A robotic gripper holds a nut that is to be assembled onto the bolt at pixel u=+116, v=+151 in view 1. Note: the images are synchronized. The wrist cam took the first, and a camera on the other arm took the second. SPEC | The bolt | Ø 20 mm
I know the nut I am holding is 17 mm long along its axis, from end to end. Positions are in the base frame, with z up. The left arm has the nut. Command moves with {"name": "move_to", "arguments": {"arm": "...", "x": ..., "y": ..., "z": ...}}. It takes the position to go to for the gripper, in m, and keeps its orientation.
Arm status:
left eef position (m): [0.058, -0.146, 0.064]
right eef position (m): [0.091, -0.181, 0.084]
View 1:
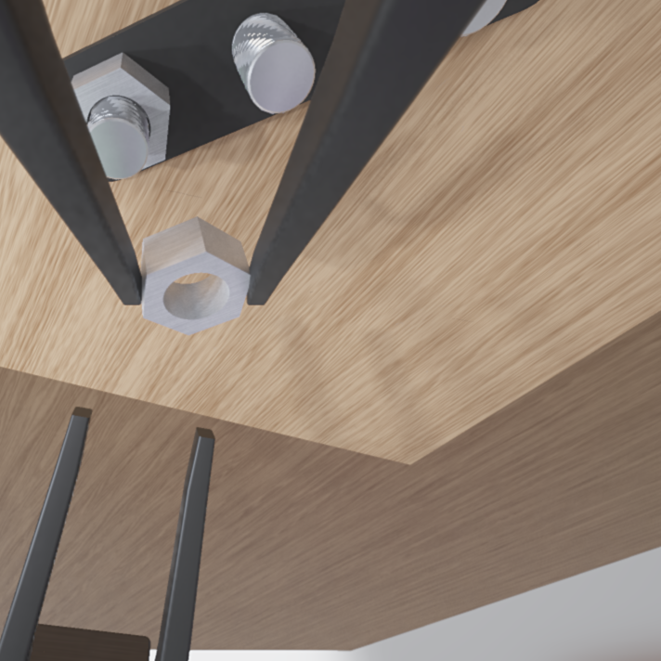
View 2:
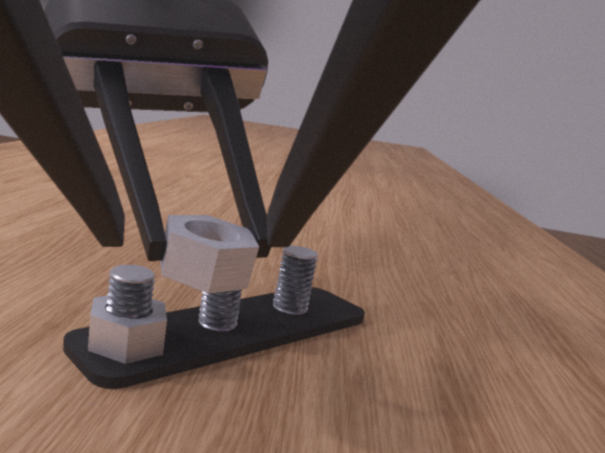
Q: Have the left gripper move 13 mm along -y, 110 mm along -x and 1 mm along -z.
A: {"name": "move_to", "arguments": {"arm": "left", "x": -0.052, "y": -0.159, "z": 0.063}}
